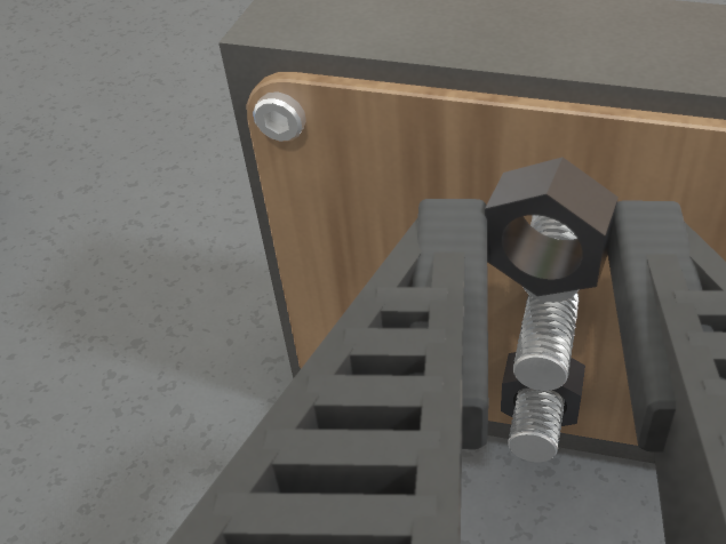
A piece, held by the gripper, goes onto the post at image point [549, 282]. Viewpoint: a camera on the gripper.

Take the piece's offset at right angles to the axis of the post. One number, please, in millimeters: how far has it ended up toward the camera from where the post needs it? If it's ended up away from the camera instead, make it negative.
+14 mm

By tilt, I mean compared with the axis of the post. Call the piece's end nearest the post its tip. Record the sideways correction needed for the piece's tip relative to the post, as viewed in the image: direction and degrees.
Left, 8°

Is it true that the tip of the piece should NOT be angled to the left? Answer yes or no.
no
